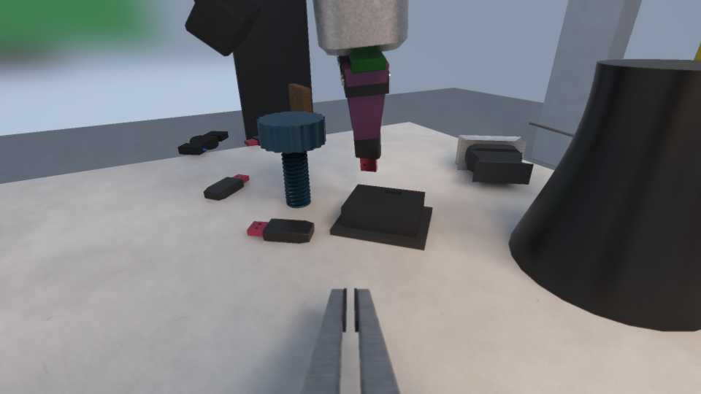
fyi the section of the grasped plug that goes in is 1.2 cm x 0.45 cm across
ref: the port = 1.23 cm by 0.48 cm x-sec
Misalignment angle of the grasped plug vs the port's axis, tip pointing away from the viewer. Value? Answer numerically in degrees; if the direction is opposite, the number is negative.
10.4
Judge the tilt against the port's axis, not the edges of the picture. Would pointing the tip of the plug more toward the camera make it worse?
No
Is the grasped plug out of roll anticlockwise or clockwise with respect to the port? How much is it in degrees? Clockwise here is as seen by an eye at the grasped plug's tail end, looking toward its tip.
Unclear from this view: somewhere between 10.0° clockwise and 20.0° anticlockwise. I'd look again from closer, or from another side.
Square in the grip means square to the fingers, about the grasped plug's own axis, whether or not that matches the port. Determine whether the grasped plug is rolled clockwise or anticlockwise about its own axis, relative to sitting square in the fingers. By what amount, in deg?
Can't tell exactly from this view: somewhere between 32.0° clockwise and 3.0° clockwise. I'd look again from closer, or from another side.
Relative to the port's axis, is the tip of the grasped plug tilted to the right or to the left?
right
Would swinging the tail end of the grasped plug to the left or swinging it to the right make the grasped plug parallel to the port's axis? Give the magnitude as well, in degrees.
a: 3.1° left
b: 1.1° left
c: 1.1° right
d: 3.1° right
d
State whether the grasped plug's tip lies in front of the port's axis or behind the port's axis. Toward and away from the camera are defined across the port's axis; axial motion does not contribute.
behind
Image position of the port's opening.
(392, 192)
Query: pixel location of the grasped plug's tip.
(369, 170)
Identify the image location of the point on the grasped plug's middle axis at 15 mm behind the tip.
(368, 152)
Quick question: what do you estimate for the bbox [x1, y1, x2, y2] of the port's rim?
[383, 190, 402, 195]
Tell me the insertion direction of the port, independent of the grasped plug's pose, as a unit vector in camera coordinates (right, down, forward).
[0.01, 0.90, 0.44]
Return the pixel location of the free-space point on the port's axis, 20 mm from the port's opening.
(394, 166)
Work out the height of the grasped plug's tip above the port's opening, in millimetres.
10
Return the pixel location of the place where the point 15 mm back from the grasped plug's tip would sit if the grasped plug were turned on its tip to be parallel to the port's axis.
(369, 151)
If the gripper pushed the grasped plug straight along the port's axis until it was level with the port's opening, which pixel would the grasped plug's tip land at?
(368, 182)
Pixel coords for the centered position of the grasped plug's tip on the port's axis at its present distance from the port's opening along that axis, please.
(393, 179)
